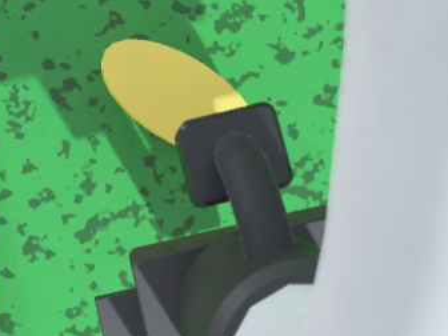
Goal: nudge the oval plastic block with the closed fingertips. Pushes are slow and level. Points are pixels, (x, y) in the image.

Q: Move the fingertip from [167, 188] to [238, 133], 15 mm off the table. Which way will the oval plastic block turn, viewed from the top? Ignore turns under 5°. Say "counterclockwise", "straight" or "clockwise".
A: counterclockwise
